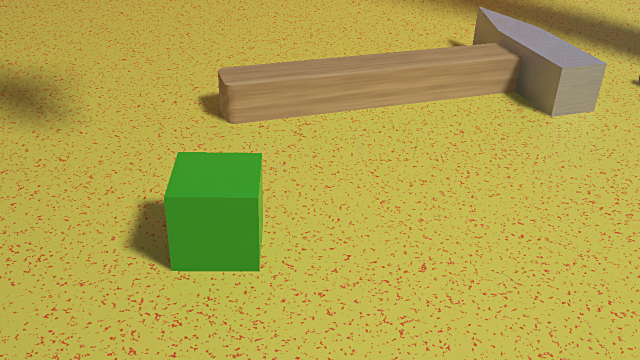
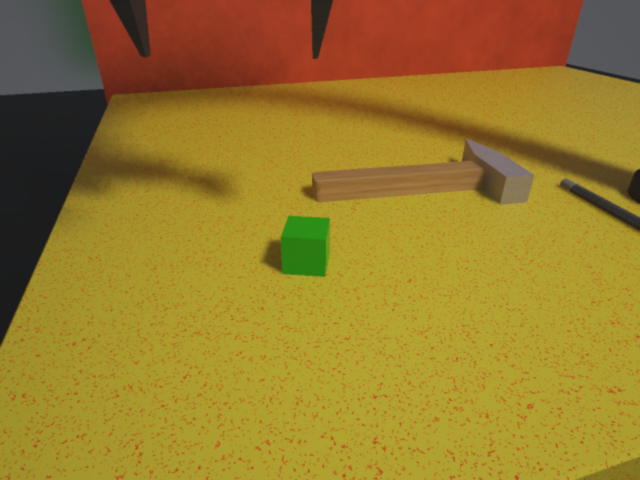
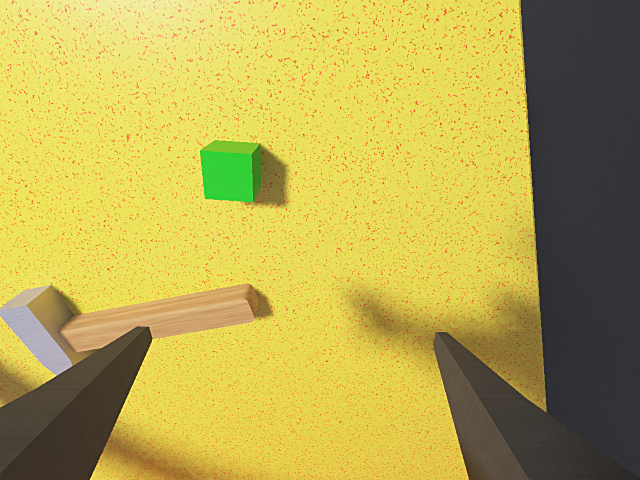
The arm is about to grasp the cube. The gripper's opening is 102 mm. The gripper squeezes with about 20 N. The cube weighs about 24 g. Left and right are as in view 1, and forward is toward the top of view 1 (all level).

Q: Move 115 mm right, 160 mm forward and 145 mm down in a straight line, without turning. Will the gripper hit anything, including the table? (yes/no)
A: yes
